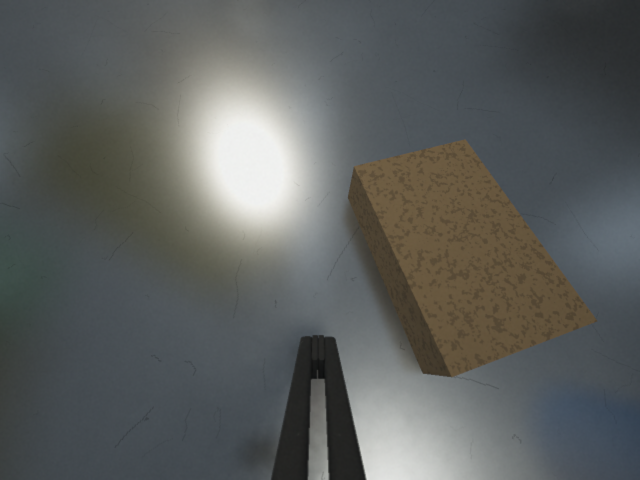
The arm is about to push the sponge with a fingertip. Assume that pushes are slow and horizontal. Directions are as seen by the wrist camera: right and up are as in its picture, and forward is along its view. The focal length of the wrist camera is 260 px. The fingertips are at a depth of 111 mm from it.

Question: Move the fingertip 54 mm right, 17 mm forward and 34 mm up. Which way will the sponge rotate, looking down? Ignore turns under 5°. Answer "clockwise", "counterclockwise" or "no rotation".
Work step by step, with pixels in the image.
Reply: The push goes from [317, 343] to [427, 259].
In the image, it goes mostly right.
The center of mass is at [445, 246].
The push's line passes through the center of mass.
Pushing right, through the center of mass, slides it with almost no turn.
Answer: no rotation
